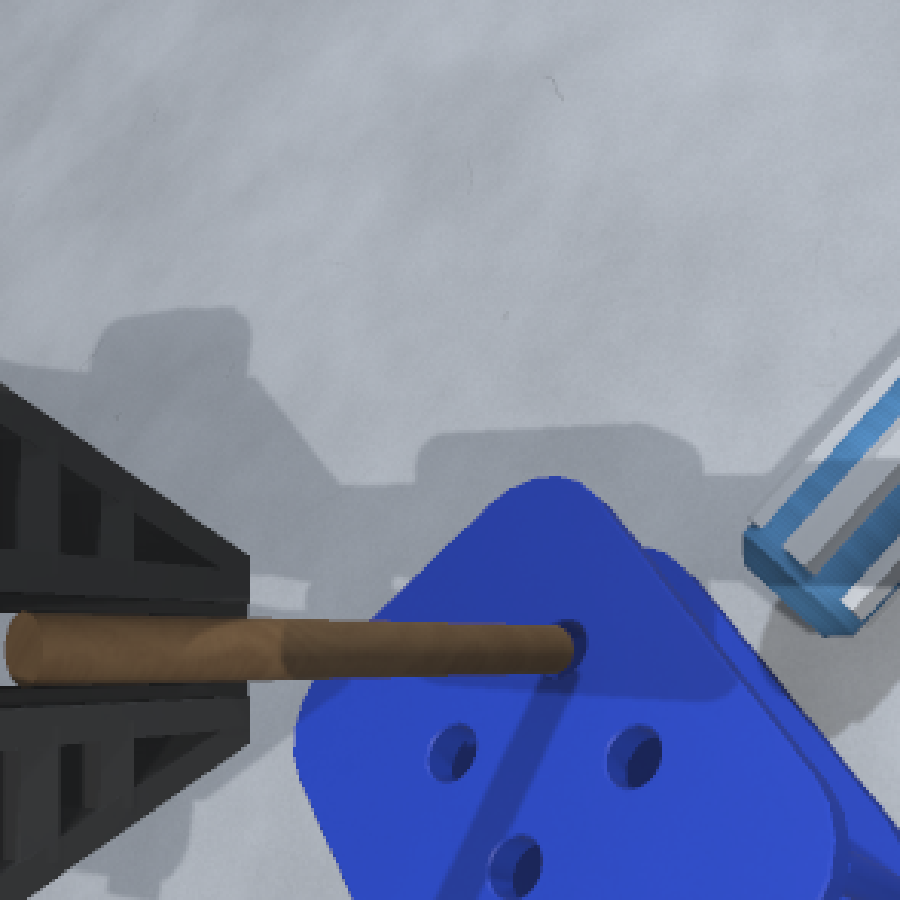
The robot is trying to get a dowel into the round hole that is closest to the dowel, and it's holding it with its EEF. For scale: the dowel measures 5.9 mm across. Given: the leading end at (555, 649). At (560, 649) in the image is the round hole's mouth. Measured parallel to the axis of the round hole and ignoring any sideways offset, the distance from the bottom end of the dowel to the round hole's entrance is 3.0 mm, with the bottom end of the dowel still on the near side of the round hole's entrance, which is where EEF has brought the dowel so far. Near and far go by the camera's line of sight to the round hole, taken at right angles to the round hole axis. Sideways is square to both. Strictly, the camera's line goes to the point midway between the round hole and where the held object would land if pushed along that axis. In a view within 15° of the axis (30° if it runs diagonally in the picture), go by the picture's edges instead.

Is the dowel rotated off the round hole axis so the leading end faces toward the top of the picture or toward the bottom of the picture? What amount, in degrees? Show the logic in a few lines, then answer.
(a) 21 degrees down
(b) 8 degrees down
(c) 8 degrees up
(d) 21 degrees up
Leading end at (555, 649)
50 mm back along its center line: (144, 649)
If it were straight, that would be at (210, 448)
The difference has a component of 208.8 px toward the bottom of the picture
At about 11.85 px/mm, that's 208.8 / 11.85 = 17.6 mm
Its rear end leans asin(17.6 / 50) = 21° that way, so its leading end points toward the top of the picture
Final answer: d

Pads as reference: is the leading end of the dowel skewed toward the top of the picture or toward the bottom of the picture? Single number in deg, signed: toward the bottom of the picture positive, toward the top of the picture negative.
0
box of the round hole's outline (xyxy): [535, 621, 585, 677]
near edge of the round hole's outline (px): (579, 660)
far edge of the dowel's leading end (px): (538, 640)
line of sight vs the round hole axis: 42 degrees
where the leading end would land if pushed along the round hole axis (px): (569, 658)
